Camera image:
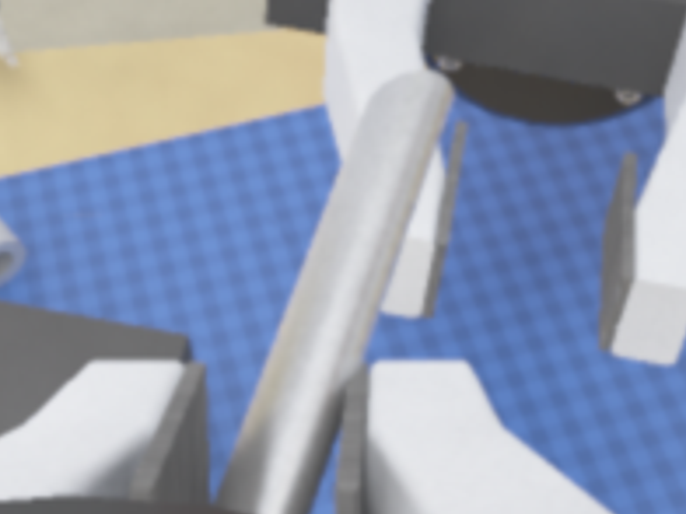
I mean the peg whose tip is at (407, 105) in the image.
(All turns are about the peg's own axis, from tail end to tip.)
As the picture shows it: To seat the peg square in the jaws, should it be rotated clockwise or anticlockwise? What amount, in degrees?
29 deg anticlockwise
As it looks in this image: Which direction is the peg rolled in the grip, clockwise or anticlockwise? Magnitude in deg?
29 deg clockwise
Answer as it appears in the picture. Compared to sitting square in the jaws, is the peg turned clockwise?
yes
